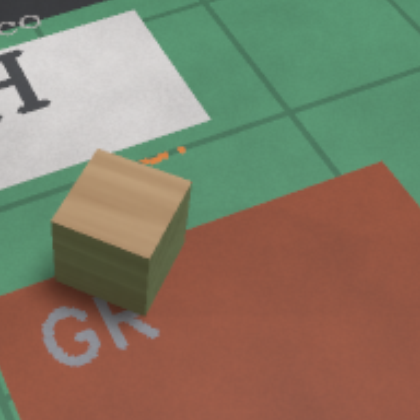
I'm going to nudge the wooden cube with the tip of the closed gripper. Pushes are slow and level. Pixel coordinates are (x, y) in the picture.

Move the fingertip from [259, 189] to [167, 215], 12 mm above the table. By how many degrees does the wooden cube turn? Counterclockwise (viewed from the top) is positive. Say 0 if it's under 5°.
0
